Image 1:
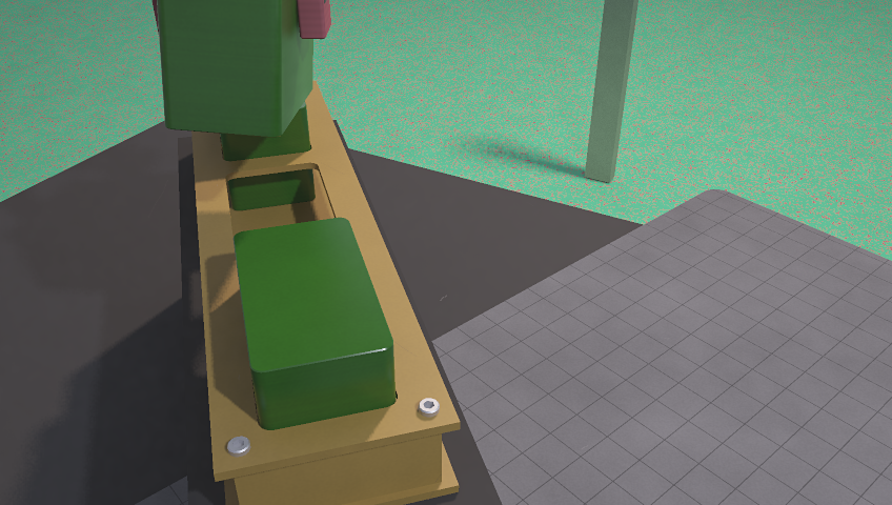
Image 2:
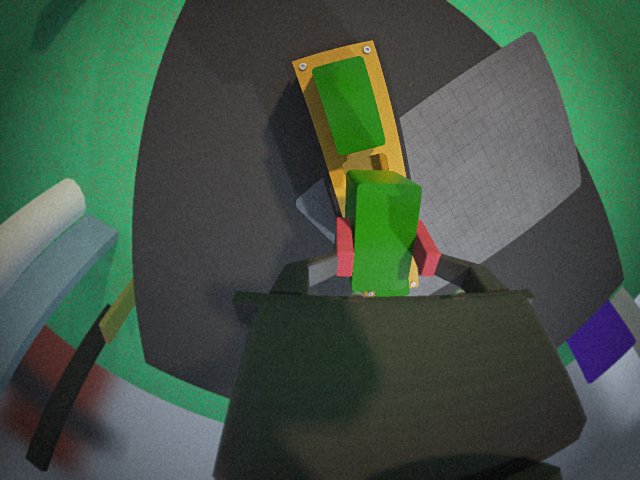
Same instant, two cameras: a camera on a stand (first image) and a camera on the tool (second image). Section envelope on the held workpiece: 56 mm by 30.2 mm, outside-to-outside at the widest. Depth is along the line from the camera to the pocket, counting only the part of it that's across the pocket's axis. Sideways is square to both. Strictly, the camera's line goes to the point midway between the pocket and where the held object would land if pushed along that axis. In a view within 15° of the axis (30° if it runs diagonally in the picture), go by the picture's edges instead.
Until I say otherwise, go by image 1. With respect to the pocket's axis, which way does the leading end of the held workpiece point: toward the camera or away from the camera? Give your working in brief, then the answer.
Leading end at [246, 106]
20 mm back along its center line: [245, 35]
If it were straight, that would be at [236, 38]
The difference has a component of 3.0 px away from the camera
At about 1.16 px/mm, that's 3.0 / 1.16 = 2.6 mm
Its rear end leans asin(2.6 / 20) = 7° that way, so its leading end points toward the camera
Answer: toward

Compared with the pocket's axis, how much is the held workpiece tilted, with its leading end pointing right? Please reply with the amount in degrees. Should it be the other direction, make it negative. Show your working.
Leading end at [246, 106]
20 mm back along its center line: [245, 35]
If it were straight, that would be at [236, 38]
The difference has a component of 8.4 px right
At about 3.71 px/mm, that's 8.4 / 3.71 = 2.3 mm
Its rear end leans asin(2.3 / 20) = 7° that way, so its leading end points left
Answer: -7

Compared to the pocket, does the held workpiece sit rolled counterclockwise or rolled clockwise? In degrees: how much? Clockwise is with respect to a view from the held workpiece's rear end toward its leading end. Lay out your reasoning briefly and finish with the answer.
Across its leading end, its midline runs from [194, 101] to [299, 110]
Matched to the pocket, that would run from [191, 106] to [299, 106]
So it's rolled about 17° clockwise
Answer: clockwise, 17°

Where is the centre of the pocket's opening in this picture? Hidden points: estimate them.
[281, 208]

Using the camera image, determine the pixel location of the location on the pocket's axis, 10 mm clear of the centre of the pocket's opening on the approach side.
[277, 179]

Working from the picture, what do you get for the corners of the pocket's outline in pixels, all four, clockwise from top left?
[224, 173], [316, 161], [347, 248], [236, 265]

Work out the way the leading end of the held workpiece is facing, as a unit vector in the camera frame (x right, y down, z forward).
[-0.08, 0.91, 0.42]

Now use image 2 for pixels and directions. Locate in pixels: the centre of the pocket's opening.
[372, 194]

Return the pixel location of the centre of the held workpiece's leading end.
[369, 216]

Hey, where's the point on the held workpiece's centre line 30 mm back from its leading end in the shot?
[382, 236]

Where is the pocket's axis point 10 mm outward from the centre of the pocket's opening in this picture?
[374, 200]

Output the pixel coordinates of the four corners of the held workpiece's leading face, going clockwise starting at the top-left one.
[346, 169], [397, 171], [388, 256], [343, 258]

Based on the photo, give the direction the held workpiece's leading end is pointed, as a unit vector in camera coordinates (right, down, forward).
[-0.03, -0.42, 0.91]

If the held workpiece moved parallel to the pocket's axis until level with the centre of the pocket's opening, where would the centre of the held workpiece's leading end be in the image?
[363, 194]

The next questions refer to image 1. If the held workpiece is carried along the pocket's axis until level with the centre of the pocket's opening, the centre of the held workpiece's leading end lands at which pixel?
[261, 208]
